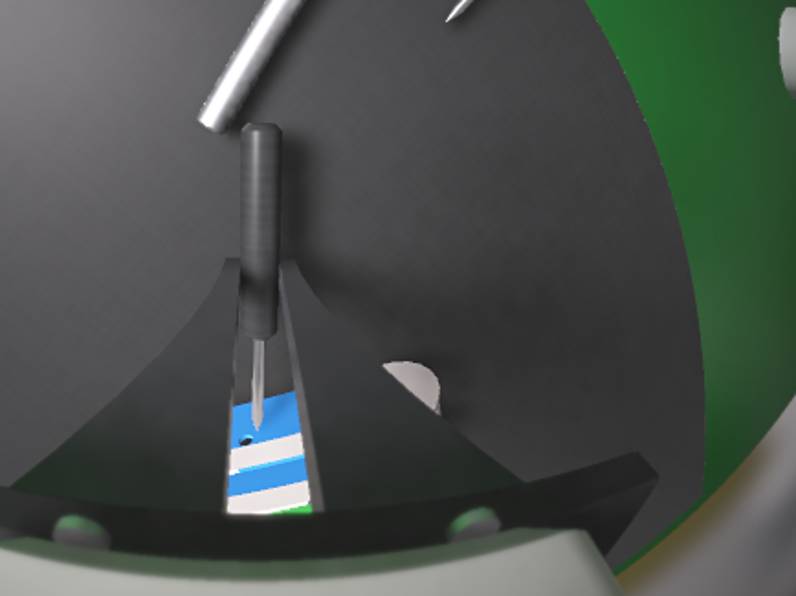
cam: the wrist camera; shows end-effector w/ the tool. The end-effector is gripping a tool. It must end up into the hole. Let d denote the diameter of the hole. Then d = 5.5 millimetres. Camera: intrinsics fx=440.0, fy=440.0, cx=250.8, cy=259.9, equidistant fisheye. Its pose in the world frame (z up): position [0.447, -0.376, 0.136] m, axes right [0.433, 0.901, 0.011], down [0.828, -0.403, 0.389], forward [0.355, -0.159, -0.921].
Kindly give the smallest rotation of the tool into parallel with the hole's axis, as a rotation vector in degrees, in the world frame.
[1, 4, 19]
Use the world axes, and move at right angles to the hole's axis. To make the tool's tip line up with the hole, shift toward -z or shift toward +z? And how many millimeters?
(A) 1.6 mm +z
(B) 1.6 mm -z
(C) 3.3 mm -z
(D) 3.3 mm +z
A
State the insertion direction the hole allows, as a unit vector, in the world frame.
[0.99, -0.13, 0.00]
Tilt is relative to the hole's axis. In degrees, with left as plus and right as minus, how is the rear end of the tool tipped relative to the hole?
-19°
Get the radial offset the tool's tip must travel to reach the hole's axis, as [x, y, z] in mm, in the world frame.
[-0.6, -5.0, 1.6]
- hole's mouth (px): (245, 440)
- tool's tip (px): (257, 430)
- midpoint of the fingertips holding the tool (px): (259, 266)
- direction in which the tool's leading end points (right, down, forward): [-0.01, 0.95, 0.32]
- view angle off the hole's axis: 47°
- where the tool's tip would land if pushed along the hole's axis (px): (258, 433)
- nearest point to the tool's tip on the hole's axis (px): (243, 436)
